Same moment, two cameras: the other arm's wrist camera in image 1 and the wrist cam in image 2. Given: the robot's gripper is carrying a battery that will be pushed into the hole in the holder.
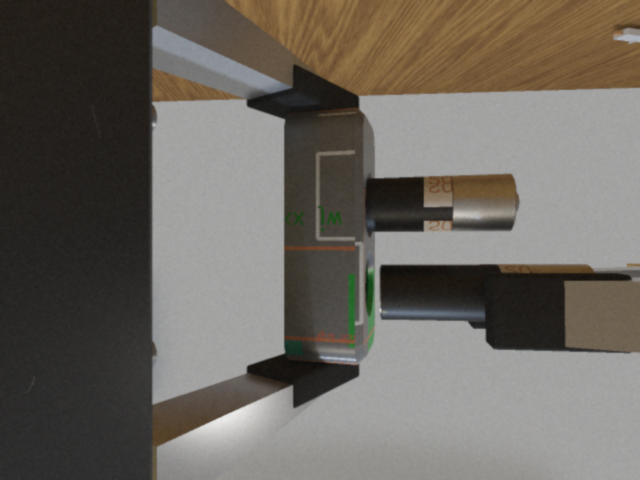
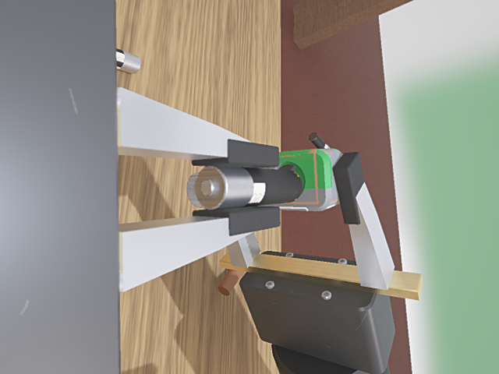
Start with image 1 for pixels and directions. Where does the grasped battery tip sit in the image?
(379,291)
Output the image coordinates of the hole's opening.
(369,283)
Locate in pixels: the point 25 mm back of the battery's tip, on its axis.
(480,292)
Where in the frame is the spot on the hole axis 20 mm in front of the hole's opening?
(447,285)
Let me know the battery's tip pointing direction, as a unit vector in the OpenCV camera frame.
[-0.99, 0.01, 0.16]
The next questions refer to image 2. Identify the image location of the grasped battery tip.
(288,186)
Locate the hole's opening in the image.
(287,181)
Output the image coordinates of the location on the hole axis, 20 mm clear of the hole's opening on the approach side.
(262,185)
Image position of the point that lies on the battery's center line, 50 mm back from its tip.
(209,187)
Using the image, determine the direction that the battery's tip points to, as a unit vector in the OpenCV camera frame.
[0.60, 0.00, 0.80]
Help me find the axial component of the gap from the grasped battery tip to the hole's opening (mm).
2.9 mm
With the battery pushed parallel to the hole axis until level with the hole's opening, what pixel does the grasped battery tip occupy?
(291,185)
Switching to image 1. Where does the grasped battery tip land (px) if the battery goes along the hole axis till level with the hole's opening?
(368,291)
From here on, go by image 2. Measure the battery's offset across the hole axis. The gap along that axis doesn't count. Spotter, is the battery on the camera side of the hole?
Yes
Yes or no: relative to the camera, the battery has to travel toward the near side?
No
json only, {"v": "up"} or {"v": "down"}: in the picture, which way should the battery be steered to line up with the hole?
{"v": "up"}
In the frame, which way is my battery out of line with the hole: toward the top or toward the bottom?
bottom
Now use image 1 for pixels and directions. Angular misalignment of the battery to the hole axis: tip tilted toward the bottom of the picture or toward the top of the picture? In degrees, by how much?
down, 1°
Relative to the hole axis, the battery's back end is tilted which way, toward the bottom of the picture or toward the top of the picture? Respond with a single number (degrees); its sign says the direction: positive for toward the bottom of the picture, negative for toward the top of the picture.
-1
